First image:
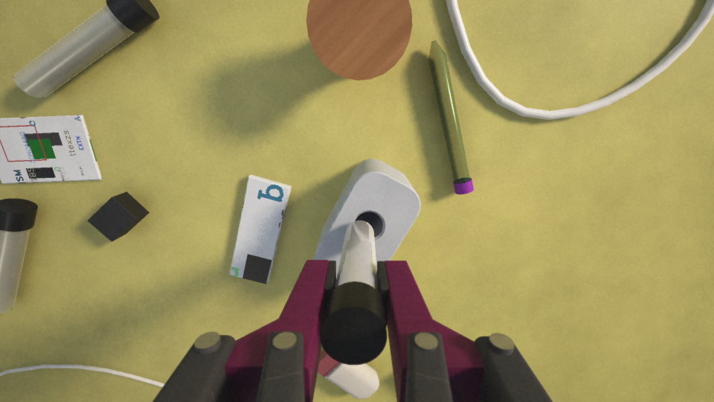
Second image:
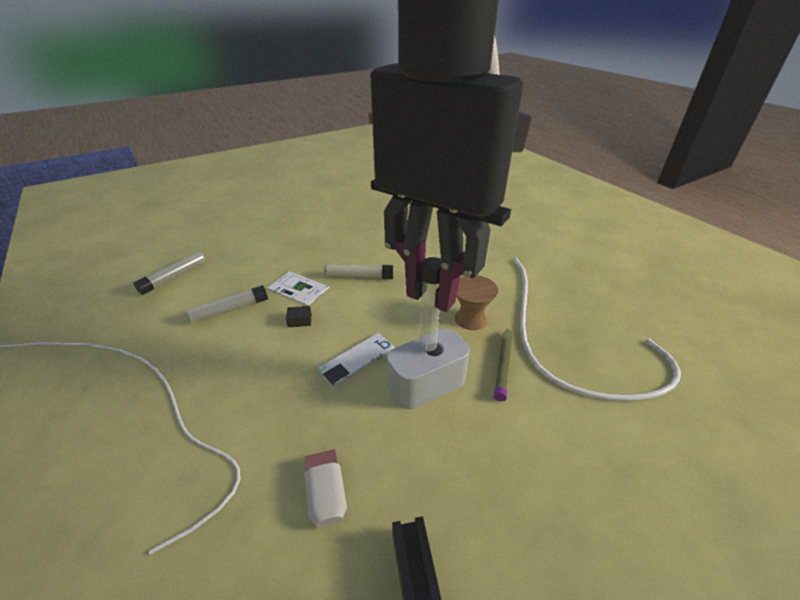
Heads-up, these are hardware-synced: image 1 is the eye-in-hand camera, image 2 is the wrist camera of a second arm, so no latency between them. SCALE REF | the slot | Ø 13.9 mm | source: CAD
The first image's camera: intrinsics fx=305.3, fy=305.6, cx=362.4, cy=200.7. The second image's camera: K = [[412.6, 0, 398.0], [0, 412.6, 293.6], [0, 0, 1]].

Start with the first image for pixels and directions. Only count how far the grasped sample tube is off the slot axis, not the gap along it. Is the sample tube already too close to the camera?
No

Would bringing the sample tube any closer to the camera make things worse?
No

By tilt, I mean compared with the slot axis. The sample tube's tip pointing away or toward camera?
away

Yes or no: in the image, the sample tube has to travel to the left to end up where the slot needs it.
No

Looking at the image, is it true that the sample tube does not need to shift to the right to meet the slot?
No

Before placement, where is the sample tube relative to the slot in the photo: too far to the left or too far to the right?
It's too far to the left.
